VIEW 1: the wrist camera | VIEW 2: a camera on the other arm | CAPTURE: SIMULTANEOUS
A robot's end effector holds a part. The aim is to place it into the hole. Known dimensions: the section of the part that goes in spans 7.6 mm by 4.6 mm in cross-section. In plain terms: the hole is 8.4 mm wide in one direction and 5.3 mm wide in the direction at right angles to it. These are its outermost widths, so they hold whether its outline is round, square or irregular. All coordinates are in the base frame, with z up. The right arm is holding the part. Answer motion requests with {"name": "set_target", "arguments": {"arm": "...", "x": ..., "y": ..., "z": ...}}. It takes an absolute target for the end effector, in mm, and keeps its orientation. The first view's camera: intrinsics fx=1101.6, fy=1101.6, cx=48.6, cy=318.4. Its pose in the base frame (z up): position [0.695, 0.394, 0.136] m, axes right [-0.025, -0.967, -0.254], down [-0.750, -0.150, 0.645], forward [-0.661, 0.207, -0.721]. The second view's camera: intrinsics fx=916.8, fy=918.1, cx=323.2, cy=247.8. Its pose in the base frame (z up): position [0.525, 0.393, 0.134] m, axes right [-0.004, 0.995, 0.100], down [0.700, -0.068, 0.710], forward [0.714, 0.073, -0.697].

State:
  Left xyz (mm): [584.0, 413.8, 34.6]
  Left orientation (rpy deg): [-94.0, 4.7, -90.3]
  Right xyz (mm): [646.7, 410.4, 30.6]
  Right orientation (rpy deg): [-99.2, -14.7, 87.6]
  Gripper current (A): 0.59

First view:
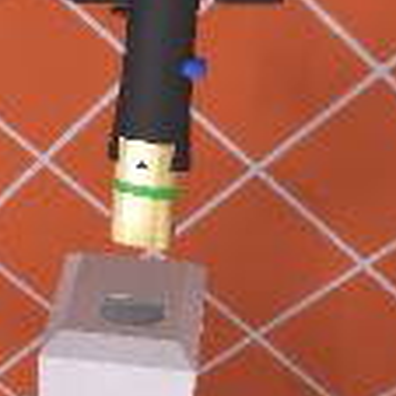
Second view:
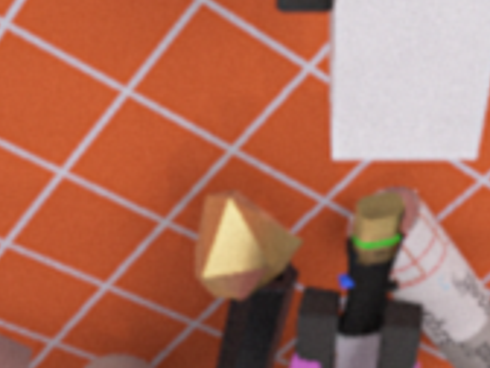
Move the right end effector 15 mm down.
{"name": "set_target", "arguments": {"arm": "right", "x": 646.7, "y": 410.4, "z": 15.6}}
